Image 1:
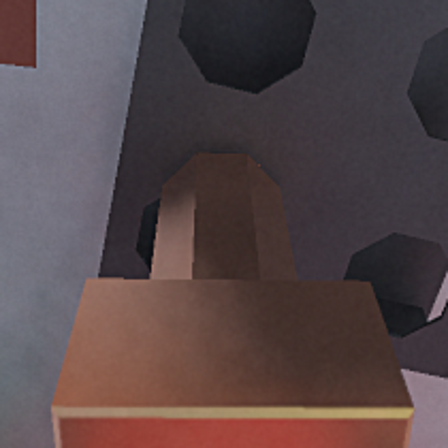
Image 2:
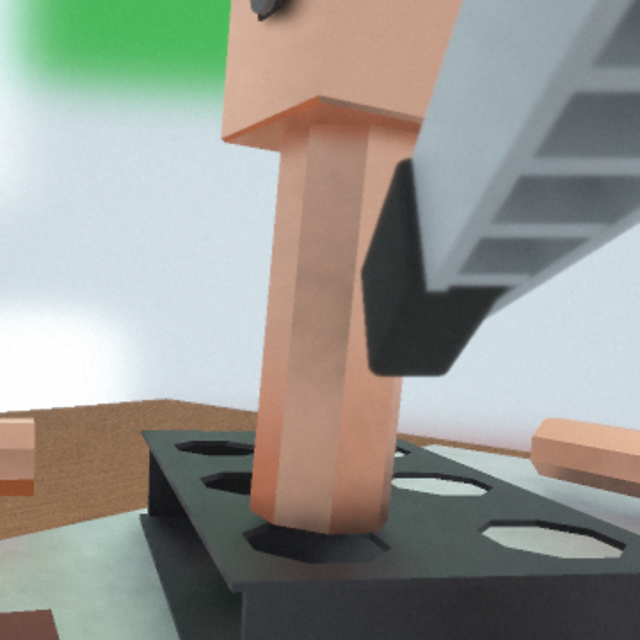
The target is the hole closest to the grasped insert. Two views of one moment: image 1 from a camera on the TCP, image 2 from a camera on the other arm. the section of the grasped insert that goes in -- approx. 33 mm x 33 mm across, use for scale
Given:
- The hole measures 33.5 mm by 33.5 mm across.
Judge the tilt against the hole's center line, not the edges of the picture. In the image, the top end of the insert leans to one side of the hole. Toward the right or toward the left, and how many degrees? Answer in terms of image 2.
Toward the right, 2°
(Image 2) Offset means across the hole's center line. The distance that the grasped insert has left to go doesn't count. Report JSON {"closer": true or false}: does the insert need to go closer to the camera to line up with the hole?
{"closer": true}
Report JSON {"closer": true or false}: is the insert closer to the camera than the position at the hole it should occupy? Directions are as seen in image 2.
{"closer": false}
